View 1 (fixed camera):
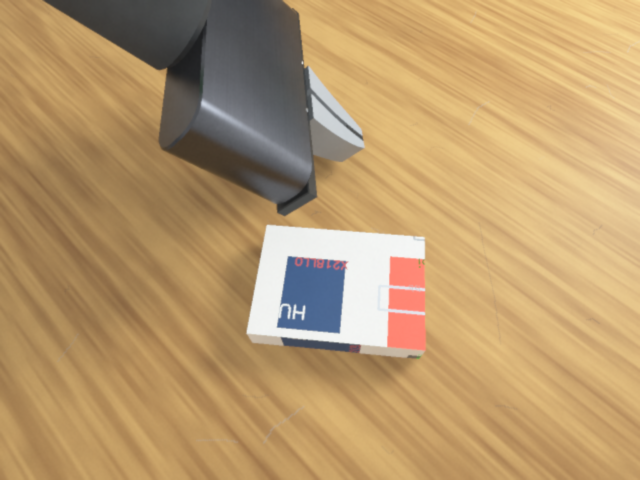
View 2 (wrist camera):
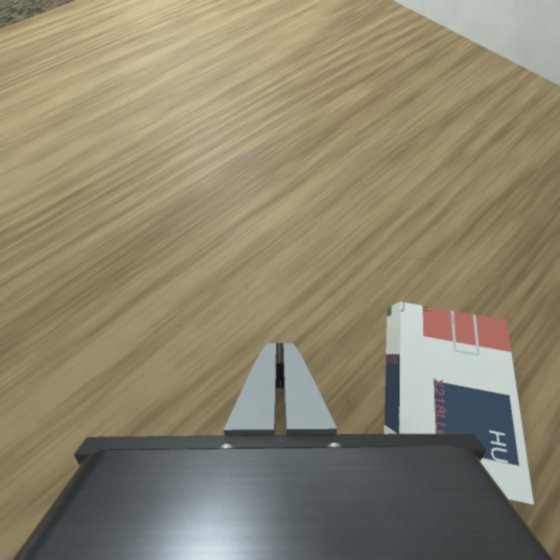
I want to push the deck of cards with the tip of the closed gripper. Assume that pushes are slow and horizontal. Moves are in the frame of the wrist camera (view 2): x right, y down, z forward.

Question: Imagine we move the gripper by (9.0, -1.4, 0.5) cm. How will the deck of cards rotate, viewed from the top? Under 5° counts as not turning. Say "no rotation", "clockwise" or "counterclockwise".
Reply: clockwise
